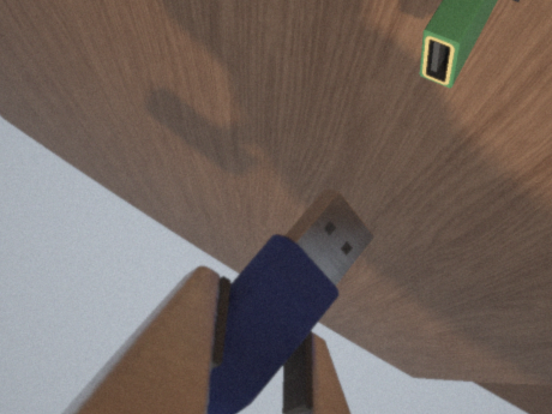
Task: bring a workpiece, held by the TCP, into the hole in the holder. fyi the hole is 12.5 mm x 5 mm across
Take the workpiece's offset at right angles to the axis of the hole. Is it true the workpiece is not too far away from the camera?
Yes
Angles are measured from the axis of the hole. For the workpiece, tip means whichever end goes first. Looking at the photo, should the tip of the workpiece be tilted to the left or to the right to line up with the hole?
To the left.
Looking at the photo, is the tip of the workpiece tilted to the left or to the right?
To the right.
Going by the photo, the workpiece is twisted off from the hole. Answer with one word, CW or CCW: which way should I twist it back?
CW
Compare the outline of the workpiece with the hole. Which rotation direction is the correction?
Clockwise
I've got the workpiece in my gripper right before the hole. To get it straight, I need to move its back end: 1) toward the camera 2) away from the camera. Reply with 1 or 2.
2
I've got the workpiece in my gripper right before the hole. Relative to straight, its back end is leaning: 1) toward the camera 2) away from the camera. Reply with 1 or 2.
1
